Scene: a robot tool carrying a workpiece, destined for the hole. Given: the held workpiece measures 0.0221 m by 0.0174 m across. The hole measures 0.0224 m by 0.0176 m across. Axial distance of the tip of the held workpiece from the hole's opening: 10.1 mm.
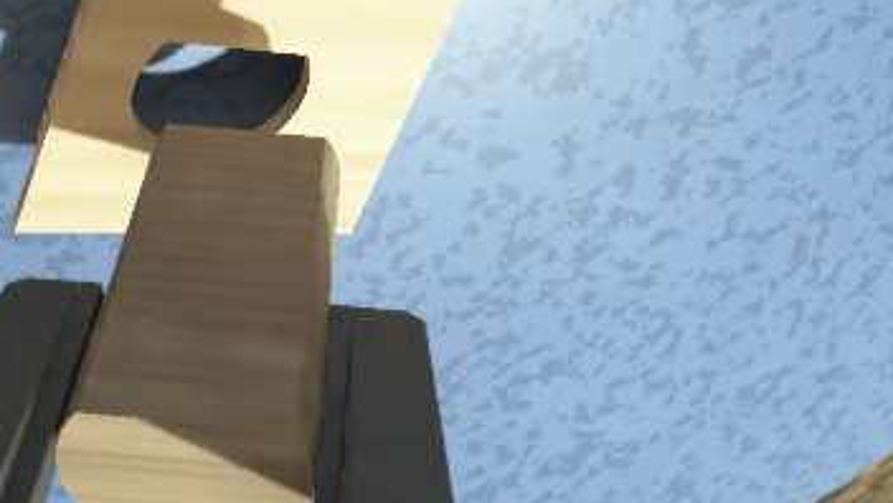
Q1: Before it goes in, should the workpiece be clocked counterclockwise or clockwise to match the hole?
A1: clockwise
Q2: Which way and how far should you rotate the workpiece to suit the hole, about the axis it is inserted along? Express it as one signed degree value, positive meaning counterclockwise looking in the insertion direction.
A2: -18°
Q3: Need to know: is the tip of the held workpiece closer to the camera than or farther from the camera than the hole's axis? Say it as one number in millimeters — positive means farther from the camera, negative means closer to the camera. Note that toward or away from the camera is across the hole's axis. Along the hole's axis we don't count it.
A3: 3
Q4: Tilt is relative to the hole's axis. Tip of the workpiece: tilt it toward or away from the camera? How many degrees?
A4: Toward, 7°
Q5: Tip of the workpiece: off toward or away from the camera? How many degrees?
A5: Away, 7°
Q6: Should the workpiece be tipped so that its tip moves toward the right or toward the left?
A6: Its tip should move toward the left.
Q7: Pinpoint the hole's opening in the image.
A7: (223, 90)
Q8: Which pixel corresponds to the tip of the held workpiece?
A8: (245, 172)
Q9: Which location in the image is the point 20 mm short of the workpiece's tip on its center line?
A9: (213, 328)
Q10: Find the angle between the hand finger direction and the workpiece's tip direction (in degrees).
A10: 0
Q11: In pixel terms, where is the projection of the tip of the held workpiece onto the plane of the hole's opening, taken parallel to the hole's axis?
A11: (227, 110)
